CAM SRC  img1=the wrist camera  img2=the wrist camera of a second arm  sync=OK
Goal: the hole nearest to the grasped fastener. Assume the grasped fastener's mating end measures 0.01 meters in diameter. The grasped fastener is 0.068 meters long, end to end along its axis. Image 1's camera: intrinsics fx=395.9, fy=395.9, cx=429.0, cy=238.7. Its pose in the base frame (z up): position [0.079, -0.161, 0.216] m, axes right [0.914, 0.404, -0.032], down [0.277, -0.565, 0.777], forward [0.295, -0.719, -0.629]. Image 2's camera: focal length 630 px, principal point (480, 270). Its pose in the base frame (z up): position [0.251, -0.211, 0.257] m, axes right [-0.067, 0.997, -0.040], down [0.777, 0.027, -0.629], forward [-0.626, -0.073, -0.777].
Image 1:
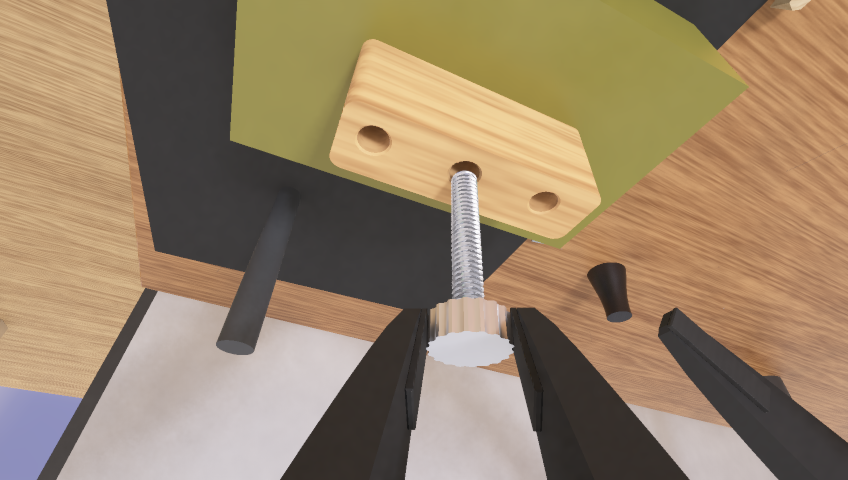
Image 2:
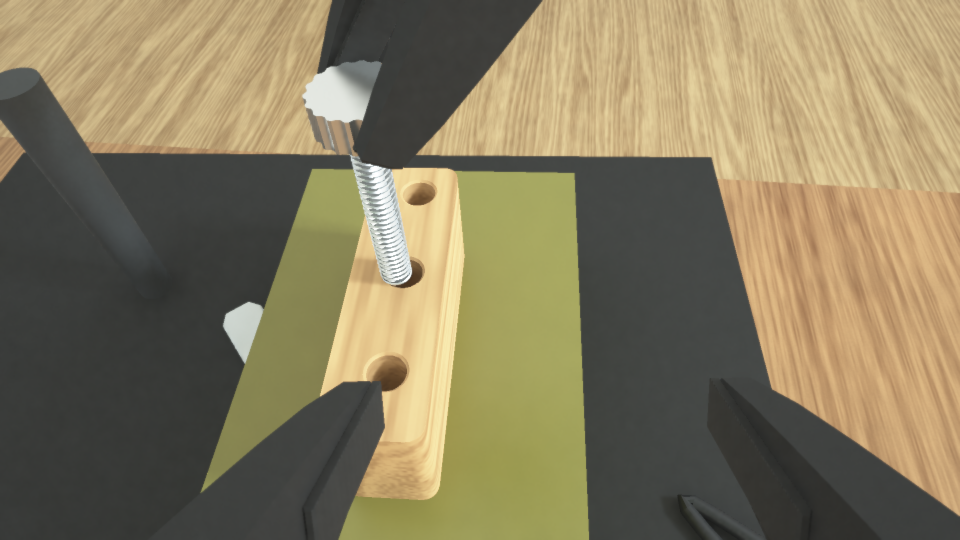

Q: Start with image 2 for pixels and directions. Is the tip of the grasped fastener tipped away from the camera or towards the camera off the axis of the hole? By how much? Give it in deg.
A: 0 degrees

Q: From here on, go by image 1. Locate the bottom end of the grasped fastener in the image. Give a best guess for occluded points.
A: (464, 179)

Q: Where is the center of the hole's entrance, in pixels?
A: (464, 174)

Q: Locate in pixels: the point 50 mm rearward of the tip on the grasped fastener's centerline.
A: (467, 292)

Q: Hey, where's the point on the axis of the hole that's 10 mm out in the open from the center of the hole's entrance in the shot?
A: (465, 193)

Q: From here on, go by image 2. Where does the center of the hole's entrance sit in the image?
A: (404, 271)

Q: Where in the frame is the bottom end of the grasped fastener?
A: (396, 273)

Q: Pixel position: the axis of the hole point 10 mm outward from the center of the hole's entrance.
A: (399, 251)

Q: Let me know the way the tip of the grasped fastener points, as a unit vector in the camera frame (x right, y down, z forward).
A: [0.04, 0.63, 0.78]

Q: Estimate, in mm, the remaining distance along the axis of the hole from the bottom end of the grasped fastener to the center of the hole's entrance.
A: 0.2 mm

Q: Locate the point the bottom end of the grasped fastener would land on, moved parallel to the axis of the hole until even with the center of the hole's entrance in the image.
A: (396, 274)

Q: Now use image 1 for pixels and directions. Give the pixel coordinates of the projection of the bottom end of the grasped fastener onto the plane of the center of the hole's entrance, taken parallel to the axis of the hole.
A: (464, 179)

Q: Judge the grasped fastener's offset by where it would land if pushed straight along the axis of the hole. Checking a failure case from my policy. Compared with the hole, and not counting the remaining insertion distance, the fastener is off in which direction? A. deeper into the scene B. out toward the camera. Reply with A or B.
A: A

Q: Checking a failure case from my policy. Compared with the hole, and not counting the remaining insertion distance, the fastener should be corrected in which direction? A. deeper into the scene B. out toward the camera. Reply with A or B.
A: B
